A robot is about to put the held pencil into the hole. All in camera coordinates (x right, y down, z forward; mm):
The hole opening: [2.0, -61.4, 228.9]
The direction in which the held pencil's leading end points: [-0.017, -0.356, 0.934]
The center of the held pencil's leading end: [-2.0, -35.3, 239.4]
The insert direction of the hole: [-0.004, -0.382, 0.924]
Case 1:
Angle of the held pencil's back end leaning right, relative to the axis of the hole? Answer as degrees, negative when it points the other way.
1
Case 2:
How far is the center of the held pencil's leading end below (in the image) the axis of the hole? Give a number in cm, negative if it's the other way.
2.81
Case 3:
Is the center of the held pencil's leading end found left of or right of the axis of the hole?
left
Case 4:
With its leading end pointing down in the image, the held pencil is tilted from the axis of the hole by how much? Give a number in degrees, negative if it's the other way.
2
